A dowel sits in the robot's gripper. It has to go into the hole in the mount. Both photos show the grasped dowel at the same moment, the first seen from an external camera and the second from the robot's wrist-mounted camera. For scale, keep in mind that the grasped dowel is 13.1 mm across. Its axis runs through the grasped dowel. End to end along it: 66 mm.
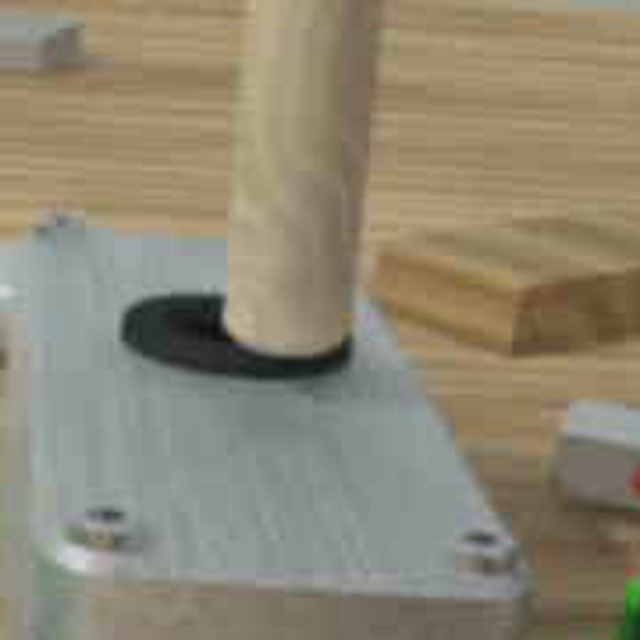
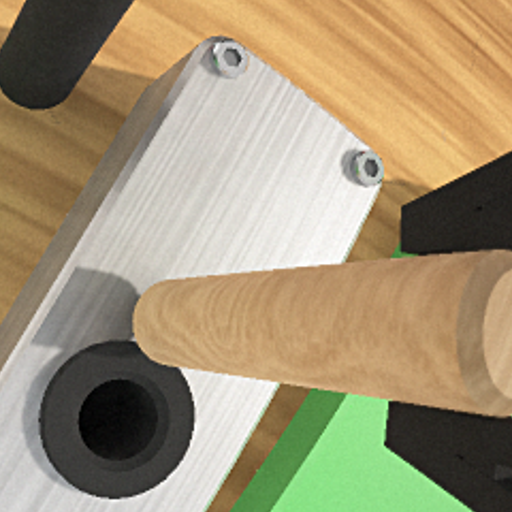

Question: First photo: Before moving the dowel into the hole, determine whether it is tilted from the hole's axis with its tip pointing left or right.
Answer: right
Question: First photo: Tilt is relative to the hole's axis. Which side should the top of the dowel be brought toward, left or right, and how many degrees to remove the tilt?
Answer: Right, 3°
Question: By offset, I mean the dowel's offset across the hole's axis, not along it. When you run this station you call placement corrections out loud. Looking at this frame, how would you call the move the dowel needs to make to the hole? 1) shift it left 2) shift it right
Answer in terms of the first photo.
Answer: 1
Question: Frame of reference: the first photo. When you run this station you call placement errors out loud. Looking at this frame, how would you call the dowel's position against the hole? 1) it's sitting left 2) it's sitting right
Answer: 2
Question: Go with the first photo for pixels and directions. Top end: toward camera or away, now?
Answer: toward
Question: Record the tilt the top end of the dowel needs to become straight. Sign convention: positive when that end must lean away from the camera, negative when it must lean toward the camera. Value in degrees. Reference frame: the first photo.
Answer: 5°
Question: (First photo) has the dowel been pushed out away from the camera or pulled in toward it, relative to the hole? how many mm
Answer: pulled in toward the camera, 16 mm
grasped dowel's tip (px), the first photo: [286, 338]
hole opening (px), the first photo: [237, 323]
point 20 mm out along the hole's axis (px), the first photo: [260, 137]
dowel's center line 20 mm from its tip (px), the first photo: [303, 142]
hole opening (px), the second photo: [121, 421]
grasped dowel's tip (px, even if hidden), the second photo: [168, 322]
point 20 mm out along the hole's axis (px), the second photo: [163, 447]
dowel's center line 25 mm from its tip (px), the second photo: [253, 324]
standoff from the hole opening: 3 mm
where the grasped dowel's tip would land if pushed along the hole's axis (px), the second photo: [160, 321]
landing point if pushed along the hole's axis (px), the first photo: [282, 370]
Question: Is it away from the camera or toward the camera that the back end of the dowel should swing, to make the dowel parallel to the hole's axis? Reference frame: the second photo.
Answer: toward
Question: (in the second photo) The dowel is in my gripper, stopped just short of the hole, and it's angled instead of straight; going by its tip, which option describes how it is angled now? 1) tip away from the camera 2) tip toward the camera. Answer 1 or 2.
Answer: 2
